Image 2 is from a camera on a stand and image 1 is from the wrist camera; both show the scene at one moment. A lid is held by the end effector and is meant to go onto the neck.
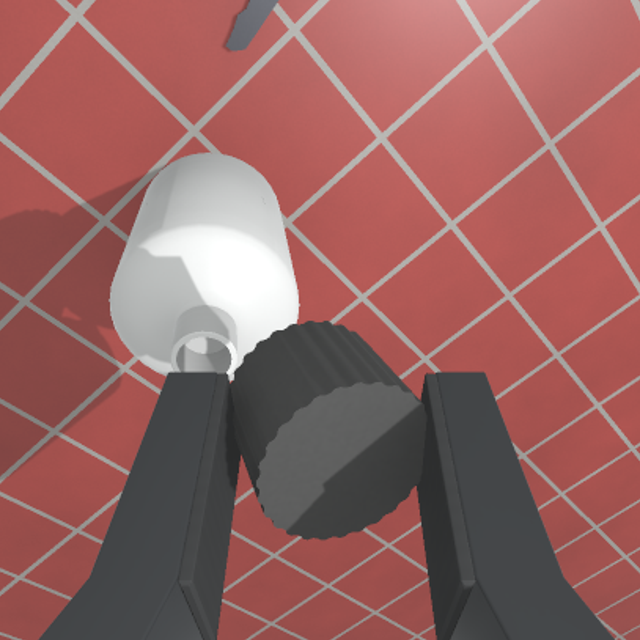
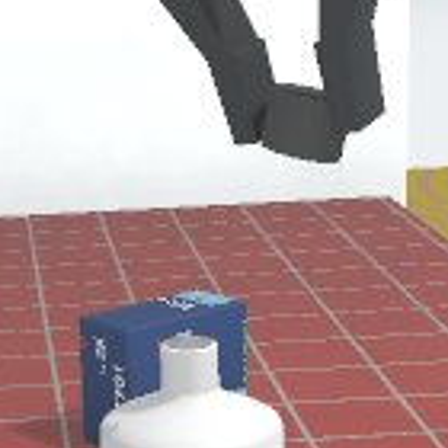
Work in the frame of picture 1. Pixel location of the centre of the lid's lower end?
(305,392)
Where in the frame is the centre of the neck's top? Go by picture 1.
(204,359)
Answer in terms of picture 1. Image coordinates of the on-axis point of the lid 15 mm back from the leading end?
(345,458)
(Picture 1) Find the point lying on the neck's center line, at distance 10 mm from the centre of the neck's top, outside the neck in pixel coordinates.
(202,386)
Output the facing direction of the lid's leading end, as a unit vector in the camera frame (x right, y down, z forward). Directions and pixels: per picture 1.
[-0.35, -0.39, 0.85]
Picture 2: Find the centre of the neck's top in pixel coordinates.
(189,343)
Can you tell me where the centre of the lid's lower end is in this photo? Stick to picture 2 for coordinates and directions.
(300,151)
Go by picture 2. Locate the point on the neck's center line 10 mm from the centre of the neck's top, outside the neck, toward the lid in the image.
(188,308)
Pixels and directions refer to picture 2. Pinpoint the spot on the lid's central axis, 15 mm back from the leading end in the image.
(312,97)
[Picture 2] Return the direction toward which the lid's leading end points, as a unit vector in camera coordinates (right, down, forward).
[-0.19, 0.92, 0.33]
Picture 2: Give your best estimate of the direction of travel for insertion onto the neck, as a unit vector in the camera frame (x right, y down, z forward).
[0.04, 0.96, 0.29]
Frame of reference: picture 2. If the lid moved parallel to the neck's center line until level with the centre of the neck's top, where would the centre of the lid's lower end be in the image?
(301,328)
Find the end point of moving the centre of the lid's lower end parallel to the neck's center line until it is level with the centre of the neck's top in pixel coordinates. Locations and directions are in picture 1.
(278,246)
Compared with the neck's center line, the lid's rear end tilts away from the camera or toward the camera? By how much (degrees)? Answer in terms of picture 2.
Toward, 2°
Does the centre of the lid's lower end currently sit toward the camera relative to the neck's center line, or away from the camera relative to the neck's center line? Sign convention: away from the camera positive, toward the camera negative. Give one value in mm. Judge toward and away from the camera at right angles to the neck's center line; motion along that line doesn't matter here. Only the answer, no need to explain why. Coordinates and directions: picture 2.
14
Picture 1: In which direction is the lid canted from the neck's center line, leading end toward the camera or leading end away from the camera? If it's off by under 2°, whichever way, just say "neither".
Away
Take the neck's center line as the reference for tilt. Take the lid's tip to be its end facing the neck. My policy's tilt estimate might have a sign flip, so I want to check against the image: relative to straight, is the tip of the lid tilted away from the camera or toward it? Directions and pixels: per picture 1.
The tip is tilted away from the camera.
